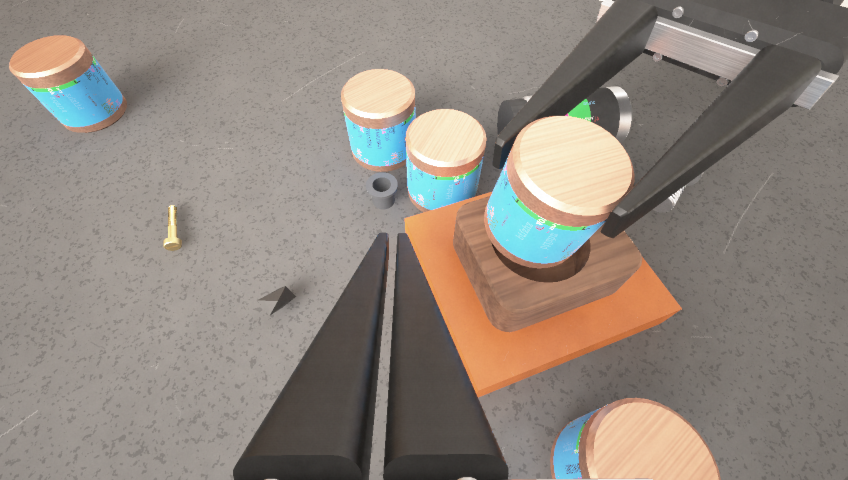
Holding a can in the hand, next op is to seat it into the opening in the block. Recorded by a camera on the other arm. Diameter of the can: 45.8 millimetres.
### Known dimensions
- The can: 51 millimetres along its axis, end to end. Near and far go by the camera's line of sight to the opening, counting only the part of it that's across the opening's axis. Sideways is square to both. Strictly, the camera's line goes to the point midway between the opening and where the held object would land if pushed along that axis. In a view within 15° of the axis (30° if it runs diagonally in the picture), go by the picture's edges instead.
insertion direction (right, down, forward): [0.00, 0.53, 0.85]
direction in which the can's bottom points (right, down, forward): [-0.08, 0.46, 0.88]
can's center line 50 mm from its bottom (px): (574, 160)
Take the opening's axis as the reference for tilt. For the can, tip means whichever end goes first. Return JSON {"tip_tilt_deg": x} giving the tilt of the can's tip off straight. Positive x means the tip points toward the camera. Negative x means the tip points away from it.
{"tip_tilt_deg": -2}
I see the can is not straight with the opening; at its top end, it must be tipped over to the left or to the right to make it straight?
It must be tipped to the left.
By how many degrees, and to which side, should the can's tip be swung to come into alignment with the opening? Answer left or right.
7 degrees, right
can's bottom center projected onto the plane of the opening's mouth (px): (528, 230)
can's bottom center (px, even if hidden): (530, 225)
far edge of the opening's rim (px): (555, 202)
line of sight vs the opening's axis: 36°
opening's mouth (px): (539, 237)
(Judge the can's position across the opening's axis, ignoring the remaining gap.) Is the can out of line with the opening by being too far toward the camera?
No
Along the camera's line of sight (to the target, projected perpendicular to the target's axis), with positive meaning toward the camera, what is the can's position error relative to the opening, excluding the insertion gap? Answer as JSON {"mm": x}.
{"mm": -1.4}
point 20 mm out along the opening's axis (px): (551, 213)
